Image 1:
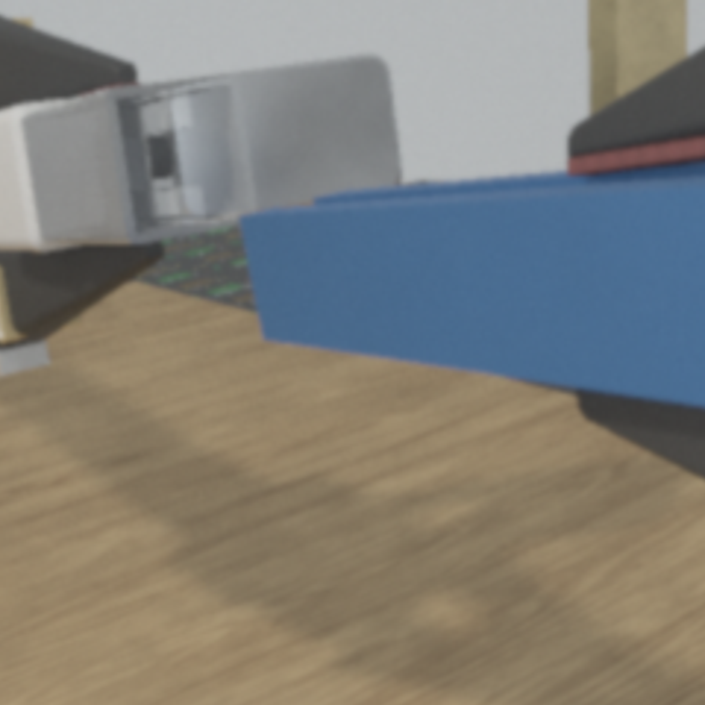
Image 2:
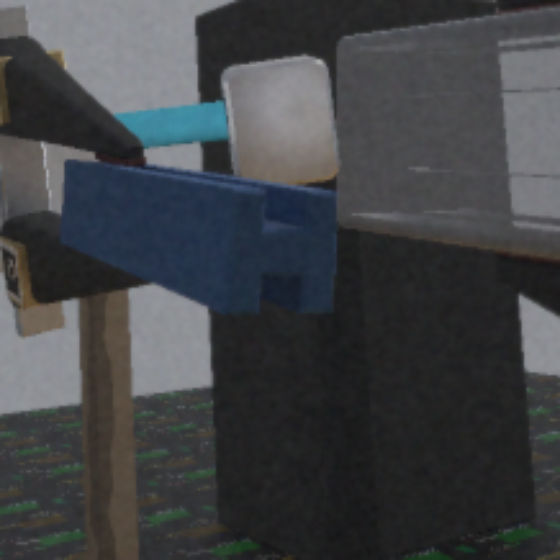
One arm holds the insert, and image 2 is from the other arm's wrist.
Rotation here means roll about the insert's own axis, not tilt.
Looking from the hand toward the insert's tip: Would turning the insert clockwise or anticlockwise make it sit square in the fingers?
clockwise

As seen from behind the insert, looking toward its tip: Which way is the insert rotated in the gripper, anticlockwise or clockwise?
anticlockwise

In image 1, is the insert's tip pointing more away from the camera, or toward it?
away
